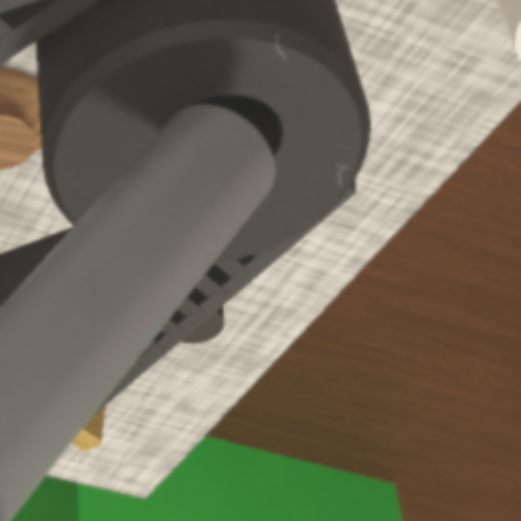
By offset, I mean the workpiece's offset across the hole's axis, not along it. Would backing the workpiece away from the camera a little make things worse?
No
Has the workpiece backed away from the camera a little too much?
No
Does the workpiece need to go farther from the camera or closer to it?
Farther from the camera, by 4 mm.
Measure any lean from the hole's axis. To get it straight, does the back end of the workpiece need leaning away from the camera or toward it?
Away from the camera
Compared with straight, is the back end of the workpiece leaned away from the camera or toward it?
Toward the camera
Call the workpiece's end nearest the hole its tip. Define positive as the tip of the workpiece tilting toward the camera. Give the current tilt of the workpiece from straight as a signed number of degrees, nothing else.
-11
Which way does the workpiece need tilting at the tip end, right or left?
Left
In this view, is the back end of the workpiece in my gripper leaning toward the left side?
Yes
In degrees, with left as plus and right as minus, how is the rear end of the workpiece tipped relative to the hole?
+33°
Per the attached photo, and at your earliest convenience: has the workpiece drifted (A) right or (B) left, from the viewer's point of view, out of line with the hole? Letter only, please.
B
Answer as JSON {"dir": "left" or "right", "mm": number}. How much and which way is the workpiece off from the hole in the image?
{"dir": "left", "mm": 1}
